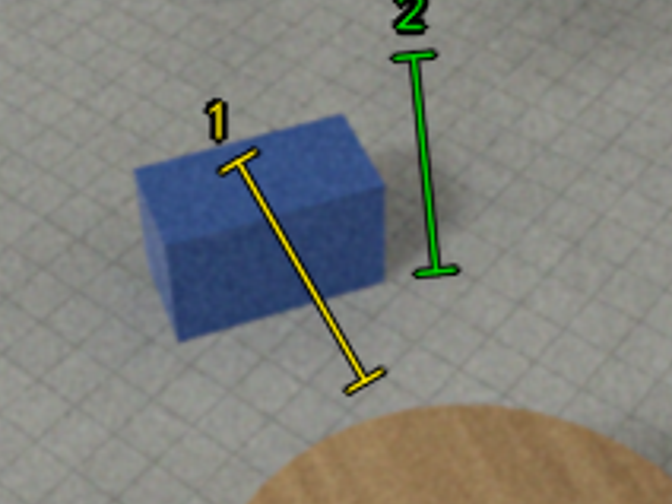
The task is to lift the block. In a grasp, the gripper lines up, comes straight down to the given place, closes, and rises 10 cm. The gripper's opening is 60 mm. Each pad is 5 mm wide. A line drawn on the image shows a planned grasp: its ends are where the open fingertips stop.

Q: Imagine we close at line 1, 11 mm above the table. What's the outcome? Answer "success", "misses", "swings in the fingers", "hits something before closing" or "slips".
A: success
